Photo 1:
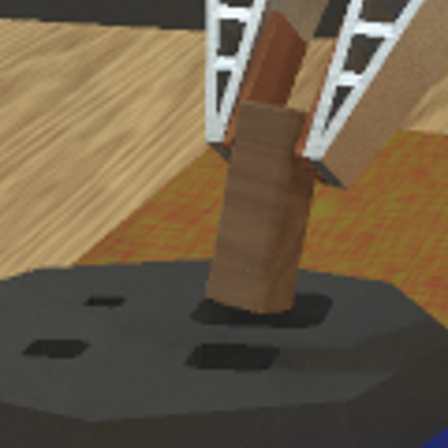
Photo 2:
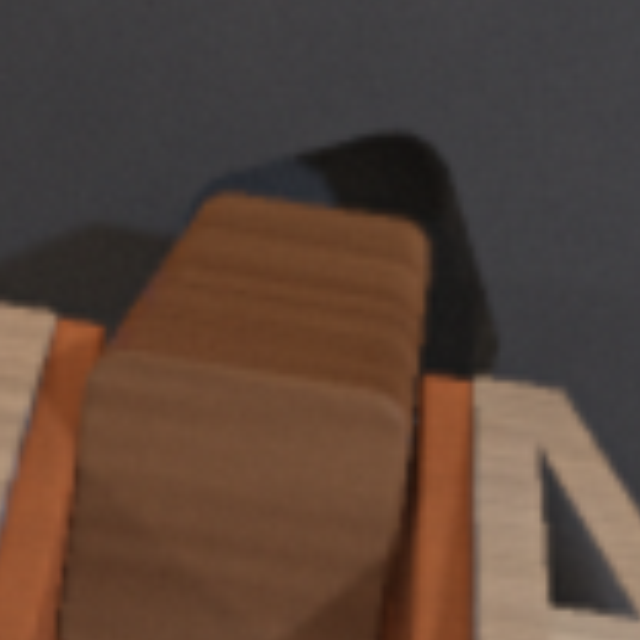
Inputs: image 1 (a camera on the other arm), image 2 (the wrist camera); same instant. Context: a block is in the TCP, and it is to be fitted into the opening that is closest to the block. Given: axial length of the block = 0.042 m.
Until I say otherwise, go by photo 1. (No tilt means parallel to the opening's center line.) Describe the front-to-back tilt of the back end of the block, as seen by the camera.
Leaning away from the camera

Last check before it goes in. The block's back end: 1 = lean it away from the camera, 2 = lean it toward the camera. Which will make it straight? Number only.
2

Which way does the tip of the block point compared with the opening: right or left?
Left

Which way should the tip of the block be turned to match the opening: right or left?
Right

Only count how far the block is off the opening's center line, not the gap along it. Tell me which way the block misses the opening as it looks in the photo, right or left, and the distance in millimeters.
Right, 4 millimeters

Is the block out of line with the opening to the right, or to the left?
right

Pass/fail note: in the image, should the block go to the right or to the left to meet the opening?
To the left
